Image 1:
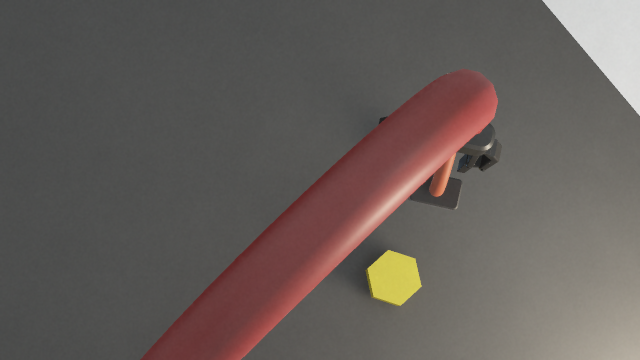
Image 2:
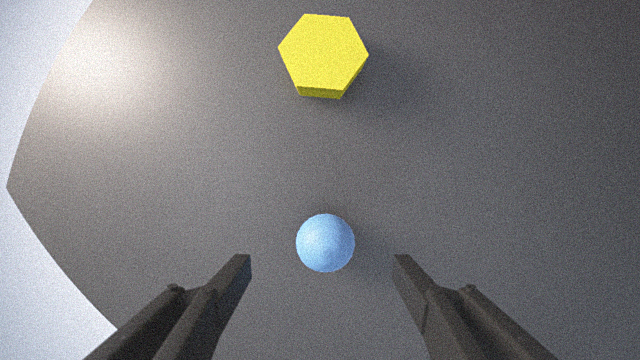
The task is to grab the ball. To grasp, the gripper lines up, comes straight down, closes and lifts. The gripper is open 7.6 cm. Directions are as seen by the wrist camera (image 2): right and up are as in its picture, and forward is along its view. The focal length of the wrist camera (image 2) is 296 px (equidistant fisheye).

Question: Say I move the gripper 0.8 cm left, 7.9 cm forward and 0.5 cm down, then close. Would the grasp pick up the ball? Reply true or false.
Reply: true

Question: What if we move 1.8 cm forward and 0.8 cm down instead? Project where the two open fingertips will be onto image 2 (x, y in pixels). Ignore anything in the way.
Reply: (258, 270) and (384, 271)

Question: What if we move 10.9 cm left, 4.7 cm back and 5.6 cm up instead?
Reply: (38, 162) and (144, 158)

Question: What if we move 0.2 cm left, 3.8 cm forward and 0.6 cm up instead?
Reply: (261, 241) and (376, 242)

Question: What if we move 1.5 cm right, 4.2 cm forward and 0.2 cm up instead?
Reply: (287, 247) and (399, 246)
